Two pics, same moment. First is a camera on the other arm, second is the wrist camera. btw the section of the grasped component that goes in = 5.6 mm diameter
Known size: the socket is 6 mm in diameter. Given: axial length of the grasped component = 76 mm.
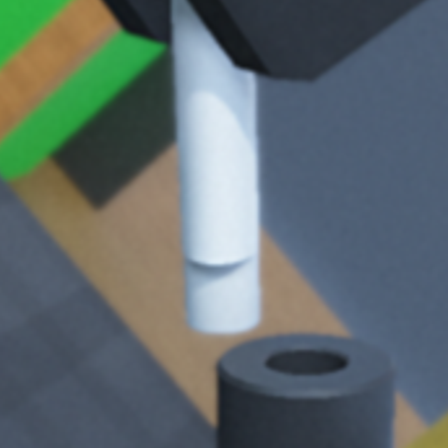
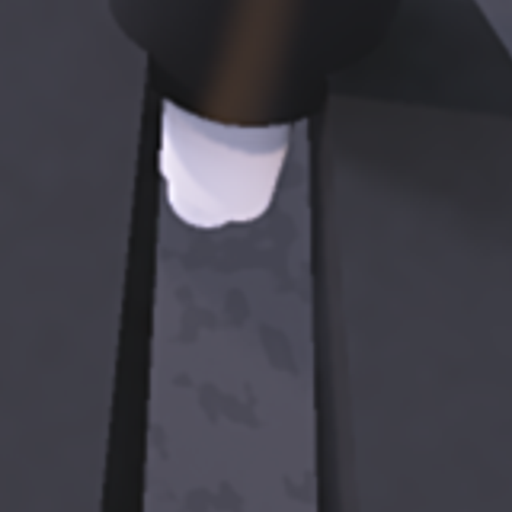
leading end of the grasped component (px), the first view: (222, 323)
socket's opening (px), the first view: (306, 360)
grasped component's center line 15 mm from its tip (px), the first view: (216, 127)
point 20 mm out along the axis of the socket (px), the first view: (308, 84)
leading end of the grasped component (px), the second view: (206, 189)
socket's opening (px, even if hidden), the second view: (66, 190)
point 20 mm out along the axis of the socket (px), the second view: (54, 107)
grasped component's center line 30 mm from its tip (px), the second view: (236, 56)
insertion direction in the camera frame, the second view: [-0.04, 0.36, 0.93]
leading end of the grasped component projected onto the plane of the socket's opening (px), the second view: (206, 190)
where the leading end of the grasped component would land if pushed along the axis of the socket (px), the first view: (222, 326)
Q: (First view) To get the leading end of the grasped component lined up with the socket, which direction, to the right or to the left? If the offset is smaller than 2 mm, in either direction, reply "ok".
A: right
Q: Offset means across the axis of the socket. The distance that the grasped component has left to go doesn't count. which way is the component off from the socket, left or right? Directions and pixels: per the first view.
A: left
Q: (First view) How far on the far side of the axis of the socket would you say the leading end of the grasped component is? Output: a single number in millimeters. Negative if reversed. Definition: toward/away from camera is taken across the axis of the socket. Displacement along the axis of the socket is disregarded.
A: 7.8
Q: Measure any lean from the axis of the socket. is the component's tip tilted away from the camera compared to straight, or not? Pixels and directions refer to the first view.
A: no
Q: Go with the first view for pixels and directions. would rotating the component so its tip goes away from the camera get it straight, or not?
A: yes
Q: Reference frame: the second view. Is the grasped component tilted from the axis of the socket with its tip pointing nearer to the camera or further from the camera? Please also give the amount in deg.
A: 0°
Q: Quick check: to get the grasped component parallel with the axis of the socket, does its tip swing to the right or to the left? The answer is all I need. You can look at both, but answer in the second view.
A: right
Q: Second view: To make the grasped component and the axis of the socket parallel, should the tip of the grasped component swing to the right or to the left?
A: right
